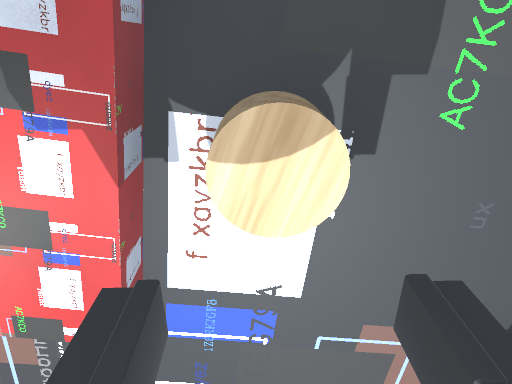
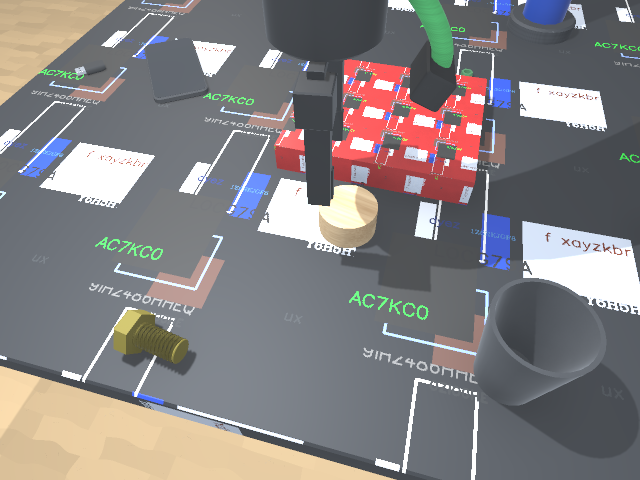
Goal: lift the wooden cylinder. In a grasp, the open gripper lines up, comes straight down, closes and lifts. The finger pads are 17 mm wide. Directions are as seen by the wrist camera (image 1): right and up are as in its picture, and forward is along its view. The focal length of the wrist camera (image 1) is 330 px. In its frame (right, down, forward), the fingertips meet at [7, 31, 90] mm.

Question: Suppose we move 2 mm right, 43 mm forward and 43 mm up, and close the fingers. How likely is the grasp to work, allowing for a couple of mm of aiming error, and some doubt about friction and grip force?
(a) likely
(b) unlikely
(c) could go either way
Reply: a

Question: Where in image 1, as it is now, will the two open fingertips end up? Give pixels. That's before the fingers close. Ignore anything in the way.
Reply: [198, 163] and [355, 160]

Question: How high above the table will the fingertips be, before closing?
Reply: 15 mm

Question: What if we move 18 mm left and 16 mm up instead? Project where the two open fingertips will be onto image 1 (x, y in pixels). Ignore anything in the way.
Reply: [100, 247] and [334, 242]

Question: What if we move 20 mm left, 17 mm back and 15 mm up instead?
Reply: [54, 265] and [342, 259]

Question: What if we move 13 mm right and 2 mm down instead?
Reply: [213, 314] and [446, 308]

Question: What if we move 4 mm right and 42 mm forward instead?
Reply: [204, 271] and [363, 267]
